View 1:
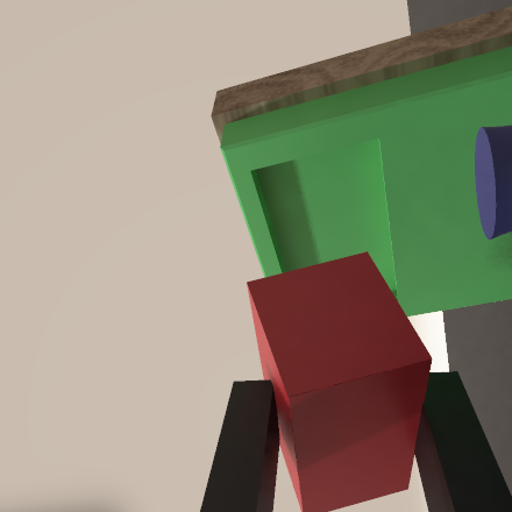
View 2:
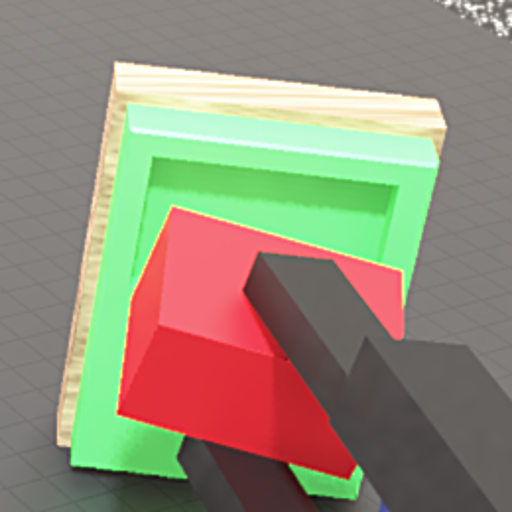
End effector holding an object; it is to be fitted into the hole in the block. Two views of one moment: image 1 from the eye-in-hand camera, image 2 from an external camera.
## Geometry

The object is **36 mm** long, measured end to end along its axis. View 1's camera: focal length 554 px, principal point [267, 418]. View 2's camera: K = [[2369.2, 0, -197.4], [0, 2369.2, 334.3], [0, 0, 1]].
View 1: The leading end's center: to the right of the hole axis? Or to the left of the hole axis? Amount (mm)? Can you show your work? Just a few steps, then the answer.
Leading end at [312, 344], hole at [332, 245]
Gap along the axis ≈ 37.5 mm
Pushed straight in, it lands at [311, 259]
Its miss has a component of 21.1 px to the left
Scale that way ≈ 3.27 px/mm
Offset = 21.1 / 3.27 = 6.5 mm
Final answer: left, 6.5 mm
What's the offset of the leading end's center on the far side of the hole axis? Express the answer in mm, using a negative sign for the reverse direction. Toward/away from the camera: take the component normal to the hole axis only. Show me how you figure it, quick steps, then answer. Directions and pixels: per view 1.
View 1: leading end at [312, 344], hole at [332, 245]
View 2: leading end at [264, 284], hole at [261, 237]
Let g be the gap along the axis, d the offset away from view 1's camera, and s the offset to the right in view 1
s ≈ -6.5 mm
In view 1 it looks 25.1 mm out along the axis: 0.57 g + 0.82 d + 0.03 s = 25.1
In view 2 it looks 10.3 mm out along the axis: 0.46 g - 0.42 d + 0.78 s = 10.3
Solving: g = 37.7 mm, d = 4.7 mm
Final answer: 4.7
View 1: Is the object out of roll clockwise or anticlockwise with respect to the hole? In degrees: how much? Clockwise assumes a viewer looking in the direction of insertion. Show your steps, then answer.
Across its leading end, its midline runs from [259, 357] to [364, 330]
Matched to the hole, that would run from [261, 363] to [363, 324]
So it's rolled about 9° clockwise
Final answer: clockwise, 9°
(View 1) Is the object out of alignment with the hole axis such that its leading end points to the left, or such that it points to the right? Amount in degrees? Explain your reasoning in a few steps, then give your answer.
Leading end at [312, 344]
30 mm back along its center line: [349, 429]
If it were straight, that would be at [313, 433]
The difference has a component of 36.1 px to the right
At about 4.24 px/mm, that's 36.1 / 4.24 = 8.5 mm
Its back end leans asin(8.5 / 30) = 16° that way, so its leading end points to the left
Final answer: left, 16°
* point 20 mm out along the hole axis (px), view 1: [334, 287]
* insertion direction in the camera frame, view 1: [0.04, -0.79, 0.62]
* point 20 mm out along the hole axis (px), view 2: [268, 277]
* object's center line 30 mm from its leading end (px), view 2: [257, 382]
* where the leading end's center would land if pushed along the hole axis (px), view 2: [252, 208]
